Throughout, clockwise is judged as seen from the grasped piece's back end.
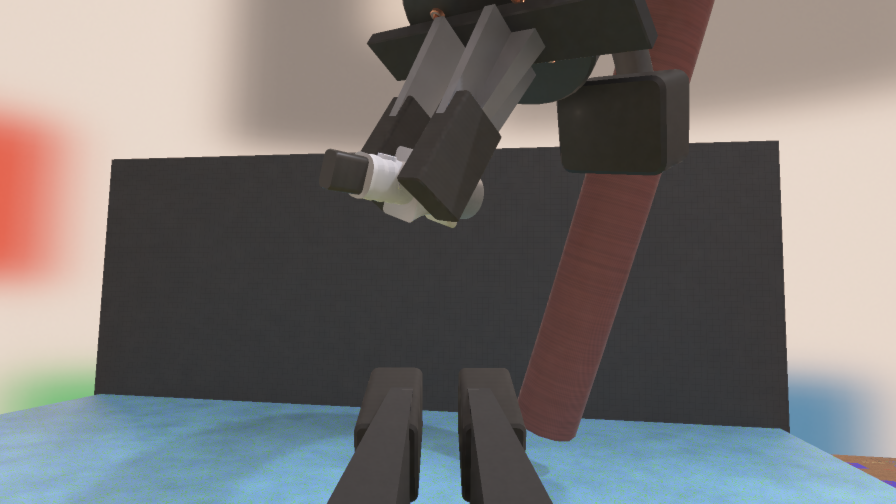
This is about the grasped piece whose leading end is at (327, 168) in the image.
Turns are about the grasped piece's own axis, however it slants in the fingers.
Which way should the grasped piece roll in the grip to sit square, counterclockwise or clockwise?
clockwise
